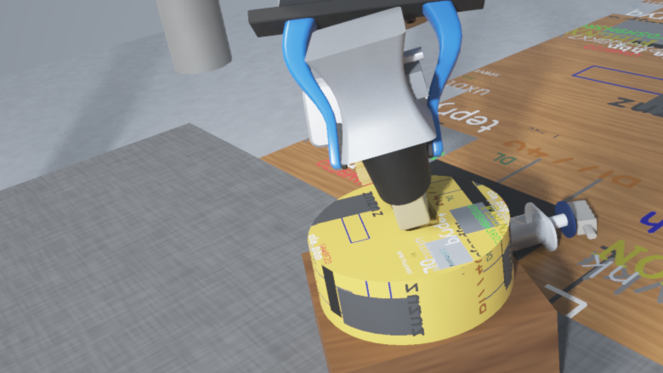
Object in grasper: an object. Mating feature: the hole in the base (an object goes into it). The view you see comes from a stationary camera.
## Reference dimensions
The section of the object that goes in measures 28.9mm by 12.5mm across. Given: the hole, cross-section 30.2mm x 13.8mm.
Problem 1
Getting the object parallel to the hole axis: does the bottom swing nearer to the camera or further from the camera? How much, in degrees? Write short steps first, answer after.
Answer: If it were straight, the object would be seen about 61° from end-on
It's seen about 62° from end-on
Its top leans 62 - 61 = 1° further from the camera, so its bottom points nearer to the camera
=> 1° further
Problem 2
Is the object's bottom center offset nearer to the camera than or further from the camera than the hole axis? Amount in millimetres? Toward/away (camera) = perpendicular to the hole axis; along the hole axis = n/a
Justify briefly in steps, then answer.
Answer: Bottom at [413, 210], hole at [413, 209]
Gap along the axis ≈ 1.7 mm
Pushed straight in, it lands at [413, 213]
Its miss has a component of 4.5 px nearer to the camera
Scale that way ≈ 1.21 px/mm
Offset = 4.5 / 1.21 = 3.7 mm
=> 3.7 mm nearer
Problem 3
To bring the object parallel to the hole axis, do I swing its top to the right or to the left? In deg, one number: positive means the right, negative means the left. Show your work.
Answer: Bottom at [413, 210]
50 mm back along its center line: [377, 98]
If it were straight, that would be at [397, 94]
The difference has a component of 20.8 px to the left
At about 2.66 px/mm, that's 20.8 / 2.66 = 7.8 mm
Its top leans asin(7.8 / 50) = 9° that way, so its bottom points to the right
=> 9
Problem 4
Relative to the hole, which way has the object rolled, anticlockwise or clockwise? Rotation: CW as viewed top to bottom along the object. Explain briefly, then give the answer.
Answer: Across its bottom, its midline runs from [399, 214] to [427, 206]
Matched to the hole, that would run from [399, 215] to [426, 204]
So it's rolled about 12° clockwise
=> Clockwise
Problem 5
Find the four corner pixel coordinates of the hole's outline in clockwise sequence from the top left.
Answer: [388, 197], [419, 189], [440, 222], [406, 230]
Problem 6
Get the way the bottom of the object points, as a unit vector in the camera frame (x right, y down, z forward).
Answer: [0.27, 0.88, 0.39]
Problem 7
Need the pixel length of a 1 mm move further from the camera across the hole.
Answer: 1.2
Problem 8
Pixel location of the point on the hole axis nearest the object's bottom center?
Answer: [412, 205]
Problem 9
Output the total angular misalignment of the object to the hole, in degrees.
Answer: 9
